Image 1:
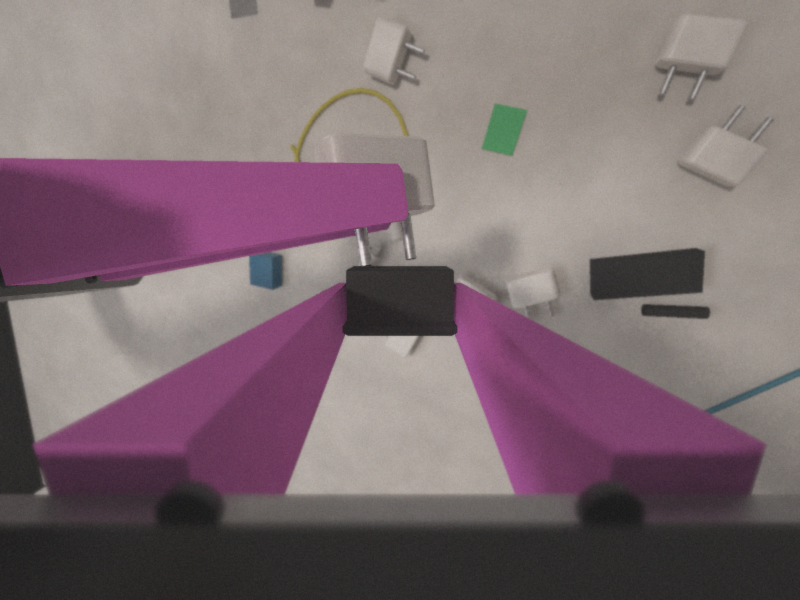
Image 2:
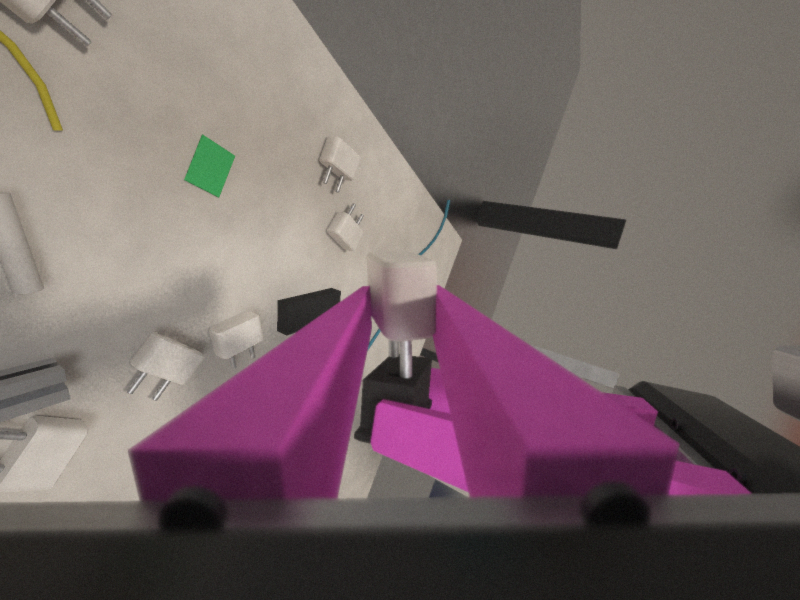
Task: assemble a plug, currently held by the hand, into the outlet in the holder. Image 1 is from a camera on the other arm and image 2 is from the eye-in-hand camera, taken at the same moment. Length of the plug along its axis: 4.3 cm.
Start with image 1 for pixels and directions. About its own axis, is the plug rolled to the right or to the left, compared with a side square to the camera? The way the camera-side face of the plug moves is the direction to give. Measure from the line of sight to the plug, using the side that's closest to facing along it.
right
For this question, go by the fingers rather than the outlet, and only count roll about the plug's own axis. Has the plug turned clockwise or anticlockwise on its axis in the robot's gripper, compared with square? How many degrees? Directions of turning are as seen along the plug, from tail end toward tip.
anticlockwise, 14°
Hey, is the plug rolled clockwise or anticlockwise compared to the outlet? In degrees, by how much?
anticlockwise, 29°
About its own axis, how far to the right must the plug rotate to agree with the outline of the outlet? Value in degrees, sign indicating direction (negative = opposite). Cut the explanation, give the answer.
-29
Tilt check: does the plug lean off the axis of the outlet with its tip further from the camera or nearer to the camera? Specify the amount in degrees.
nearer, 3°
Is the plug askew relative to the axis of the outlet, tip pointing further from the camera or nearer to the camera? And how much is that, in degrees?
nearer, 3°
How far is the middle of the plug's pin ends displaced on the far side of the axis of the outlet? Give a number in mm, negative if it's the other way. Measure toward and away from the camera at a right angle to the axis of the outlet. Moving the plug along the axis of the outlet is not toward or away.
0.0
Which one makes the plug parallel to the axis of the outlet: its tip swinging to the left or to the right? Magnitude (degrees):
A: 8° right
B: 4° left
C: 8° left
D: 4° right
C
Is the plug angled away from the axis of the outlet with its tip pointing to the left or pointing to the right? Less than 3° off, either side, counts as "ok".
right
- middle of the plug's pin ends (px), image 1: (389, 262)
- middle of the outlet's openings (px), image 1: (399, 267)
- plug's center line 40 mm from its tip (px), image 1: (373, 152)
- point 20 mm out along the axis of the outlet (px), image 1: (399, 212)
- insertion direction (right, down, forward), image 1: [0.00, 0.99, 0.17]
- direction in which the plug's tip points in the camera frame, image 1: [0.14, 0.98, 0.12]
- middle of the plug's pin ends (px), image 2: (399, 365)
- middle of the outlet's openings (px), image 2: (401, 367)
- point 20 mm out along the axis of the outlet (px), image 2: (404, 318)
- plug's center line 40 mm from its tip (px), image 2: (398, 264)
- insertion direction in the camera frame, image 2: [-0.07, 0.99, 0.12]
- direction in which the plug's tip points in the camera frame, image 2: [0.01, 0.97, 0.24]
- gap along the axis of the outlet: 1.7 mm
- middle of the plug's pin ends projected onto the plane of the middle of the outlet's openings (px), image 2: (399, 370)
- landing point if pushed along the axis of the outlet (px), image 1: (389, 267)
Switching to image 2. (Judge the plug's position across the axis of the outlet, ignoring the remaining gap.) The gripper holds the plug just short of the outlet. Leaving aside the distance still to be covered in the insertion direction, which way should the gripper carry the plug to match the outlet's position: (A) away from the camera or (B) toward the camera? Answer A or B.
A
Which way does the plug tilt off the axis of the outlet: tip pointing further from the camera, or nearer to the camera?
further
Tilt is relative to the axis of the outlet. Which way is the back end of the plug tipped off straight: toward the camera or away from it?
The back end is tipped toward the camera.
